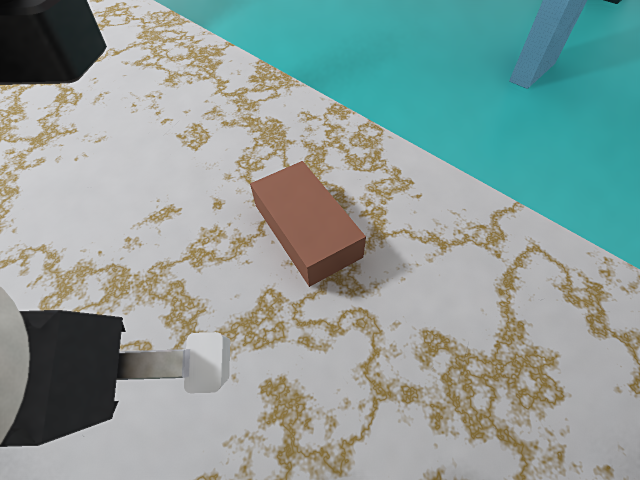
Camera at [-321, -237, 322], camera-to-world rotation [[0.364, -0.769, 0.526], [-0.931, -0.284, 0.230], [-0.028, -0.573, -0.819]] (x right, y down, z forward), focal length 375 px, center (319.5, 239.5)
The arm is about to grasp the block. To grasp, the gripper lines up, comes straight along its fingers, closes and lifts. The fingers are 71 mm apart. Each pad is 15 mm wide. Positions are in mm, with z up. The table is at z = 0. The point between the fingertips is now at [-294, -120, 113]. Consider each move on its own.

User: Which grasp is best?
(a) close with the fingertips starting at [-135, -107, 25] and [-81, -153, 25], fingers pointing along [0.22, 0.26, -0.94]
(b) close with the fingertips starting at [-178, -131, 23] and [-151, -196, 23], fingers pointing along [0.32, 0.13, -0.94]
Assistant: (a)

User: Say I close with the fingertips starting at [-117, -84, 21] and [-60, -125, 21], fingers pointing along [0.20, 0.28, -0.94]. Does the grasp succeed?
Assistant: Yes

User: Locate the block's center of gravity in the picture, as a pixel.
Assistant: [305, 219]
